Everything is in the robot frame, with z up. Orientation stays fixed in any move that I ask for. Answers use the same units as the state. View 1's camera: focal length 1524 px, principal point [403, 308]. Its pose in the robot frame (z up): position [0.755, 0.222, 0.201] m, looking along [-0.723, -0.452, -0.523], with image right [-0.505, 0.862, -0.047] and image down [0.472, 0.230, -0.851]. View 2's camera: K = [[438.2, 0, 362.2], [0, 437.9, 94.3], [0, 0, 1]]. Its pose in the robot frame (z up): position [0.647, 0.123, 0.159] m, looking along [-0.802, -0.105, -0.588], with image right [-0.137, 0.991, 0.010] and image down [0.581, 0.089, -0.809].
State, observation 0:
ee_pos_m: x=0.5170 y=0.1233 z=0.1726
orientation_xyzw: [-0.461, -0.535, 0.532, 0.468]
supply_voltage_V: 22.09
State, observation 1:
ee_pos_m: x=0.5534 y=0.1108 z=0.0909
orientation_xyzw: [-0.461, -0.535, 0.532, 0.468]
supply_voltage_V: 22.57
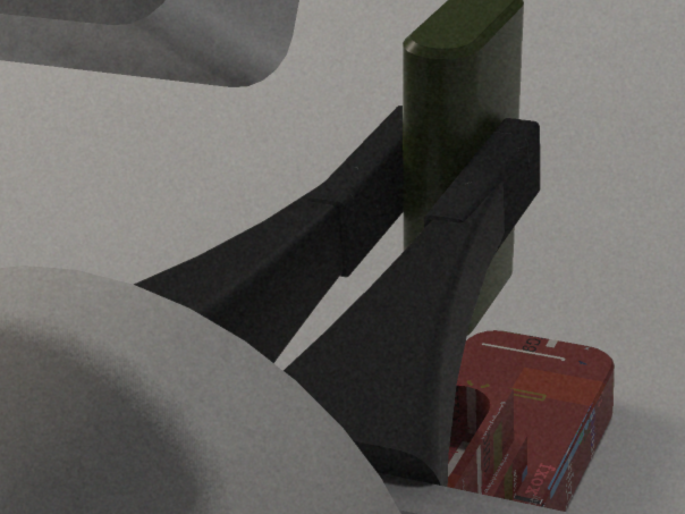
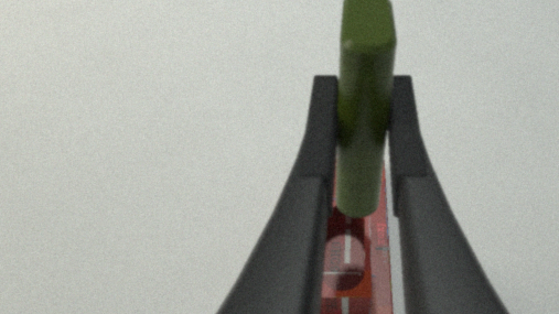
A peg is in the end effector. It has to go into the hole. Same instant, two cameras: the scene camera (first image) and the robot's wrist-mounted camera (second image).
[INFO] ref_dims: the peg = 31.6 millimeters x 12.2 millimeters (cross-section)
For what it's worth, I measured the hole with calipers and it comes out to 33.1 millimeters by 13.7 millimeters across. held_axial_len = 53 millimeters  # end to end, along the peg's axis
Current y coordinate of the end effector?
0.1108 m
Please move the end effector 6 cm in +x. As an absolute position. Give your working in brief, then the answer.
Now at x=0.5534 y=0.1108 z=0.0909
Move by x=0.0600 y=0.0000 z=0.0000
x: 0.5534 + 0.0600 = 0.6134
y: 0.1108 + 0.0000 = 0.1108
z: 0.0909 + 0.0000 = 0.0909
Answer: x=0.6134 y=0.1108 z=0.0909
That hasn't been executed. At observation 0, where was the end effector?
x=0.5170 y=0.1233 z=0.1726
